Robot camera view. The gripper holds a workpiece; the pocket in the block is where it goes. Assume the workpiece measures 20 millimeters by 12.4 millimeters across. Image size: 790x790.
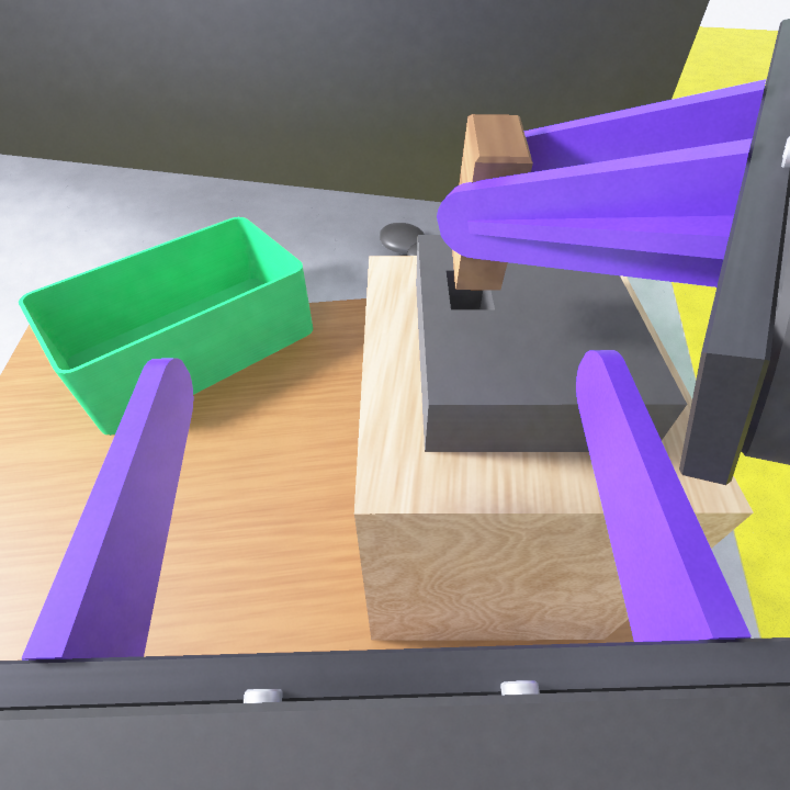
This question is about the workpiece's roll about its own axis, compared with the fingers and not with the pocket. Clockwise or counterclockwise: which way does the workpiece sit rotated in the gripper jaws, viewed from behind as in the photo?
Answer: Counterclockwise
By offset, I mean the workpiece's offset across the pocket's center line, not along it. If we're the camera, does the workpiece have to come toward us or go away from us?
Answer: away from us
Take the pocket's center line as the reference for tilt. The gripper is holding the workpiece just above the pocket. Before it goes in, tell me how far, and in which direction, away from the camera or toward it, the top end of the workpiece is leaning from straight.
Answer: 6 degrees, toward the camera
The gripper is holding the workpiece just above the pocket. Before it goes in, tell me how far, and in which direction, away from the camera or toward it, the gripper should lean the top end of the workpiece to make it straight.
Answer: 6 degrees, away from the camera
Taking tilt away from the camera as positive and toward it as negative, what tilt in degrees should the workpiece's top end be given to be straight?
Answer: +6°
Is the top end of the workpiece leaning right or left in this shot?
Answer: Right.
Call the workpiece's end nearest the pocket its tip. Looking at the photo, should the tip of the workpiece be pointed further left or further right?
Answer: It should be pointed further right.
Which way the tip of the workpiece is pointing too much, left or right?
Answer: It points too much to the left.
